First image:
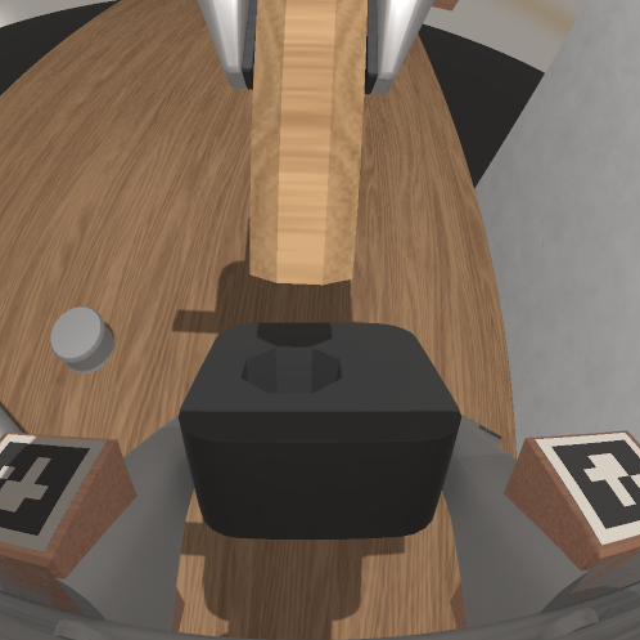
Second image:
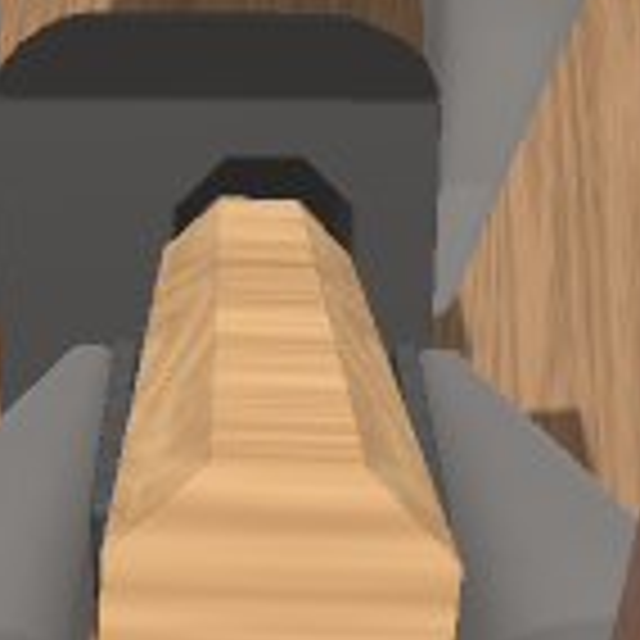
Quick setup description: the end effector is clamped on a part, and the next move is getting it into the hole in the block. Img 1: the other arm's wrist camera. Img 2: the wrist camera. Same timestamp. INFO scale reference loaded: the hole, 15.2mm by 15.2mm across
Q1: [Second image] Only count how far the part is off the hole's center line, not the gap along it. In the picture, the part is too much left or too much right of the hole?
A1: Too much left
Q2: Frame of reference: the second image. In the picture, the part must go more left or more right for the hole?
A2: More right
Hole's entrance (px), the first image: [292, 368]
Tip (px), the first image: [302, 271]
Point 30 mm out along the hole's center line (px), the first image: [289, 165]
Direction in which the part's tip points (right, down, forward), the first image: [-0.04, 0.87, 0.50]
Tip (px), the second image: [255, 290]
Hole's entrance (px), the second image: [263, 245]
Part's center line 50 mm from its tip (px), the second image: [277, 613]
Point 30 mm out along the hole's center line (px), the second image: [293, 351]
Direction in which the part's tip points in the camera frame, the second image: [0.02, -0.23, 0.97]
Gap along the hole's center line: 15.2 mm
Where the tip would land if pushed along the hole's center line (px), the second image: [245, 244]
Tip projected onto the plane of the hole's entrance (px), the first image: [302, 368]
